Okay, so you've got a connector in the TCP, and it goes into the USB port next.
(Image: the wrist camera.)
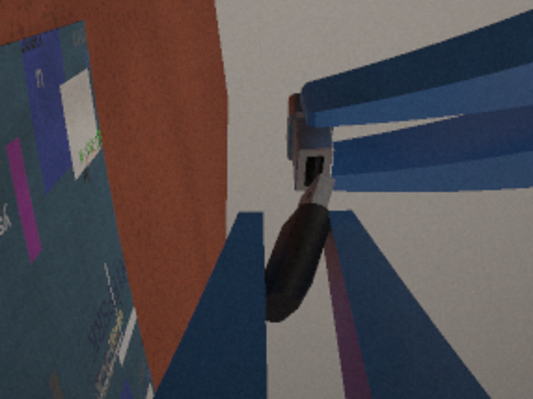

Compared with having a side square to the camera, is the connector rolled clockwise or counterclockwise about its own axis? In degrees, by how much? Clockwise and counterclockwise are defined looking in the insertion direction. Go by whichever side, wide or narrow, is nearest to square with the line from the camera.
clockwise, 14°
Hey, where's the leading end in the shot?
(318, 188)
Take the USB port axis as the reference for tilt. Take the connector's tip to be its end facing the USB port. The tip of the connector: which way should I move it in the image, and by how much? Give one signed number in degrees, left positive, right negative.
18°
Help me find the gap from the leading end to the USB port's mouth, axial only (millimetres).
10 mm
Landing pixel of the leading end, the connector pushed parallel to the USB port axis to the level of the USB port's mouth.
(315, 162)
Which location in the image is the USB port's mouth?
(314, 171)
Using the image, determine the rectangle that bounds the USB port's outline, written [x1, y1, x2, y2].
[303, 155, 324, 186]
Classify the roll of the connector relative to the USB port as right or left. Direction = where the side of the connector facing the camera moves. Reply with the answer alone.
right
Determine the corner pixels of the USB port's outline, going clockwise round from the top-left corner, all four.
(306, 156), (324, 155), (321, 186), (303, 186)
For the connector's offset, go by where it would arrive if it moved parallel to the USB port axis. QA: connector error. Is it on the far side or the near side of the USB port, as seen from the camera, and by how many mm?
Near side, 4 mm
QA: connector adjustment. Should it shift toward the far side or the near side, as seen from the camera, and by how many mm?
Far side, 4 mm
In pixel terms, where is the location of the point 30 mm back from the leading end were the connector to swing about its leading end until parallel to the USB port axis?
(327, 281)
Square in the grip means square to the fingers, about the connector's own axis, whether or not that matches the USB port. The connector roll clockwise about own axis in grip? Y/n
yes
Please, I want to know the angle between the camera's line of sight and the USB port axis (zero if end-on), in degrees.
47°
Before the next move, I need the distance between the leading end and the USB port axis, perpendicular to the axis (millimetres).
4 mm
